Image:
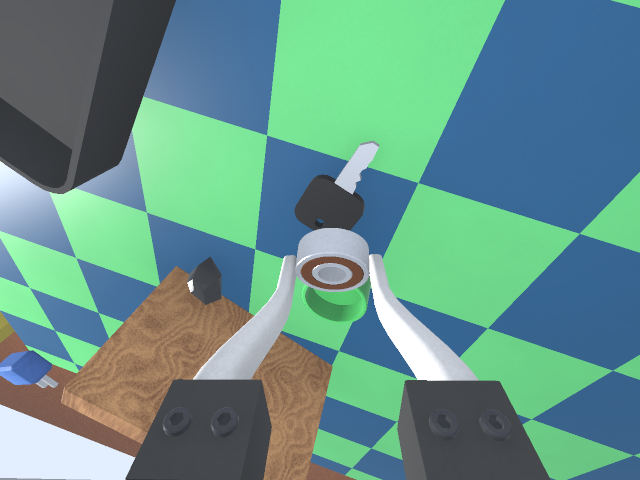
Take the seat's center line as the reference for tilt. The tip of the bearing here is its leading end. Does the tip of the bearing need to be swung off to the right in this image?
Yes.
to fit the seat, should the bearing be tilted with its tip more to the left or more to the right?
right
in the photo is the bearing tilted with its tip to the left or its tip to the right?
left
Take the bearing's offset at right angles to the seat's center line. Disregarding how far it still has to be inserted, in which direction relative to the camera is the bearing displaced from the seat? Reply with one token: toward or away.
toward
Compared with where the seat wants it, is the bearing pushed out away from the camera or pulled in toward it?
Pulled in
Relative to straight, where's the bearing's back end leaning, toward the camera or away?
It's leaning away from the camera.
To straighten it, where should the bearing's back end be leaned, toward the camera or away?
It should be leaned toward the camera.
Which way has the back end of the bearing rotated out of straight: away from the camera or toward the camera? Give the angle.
Away from the camera, 13°
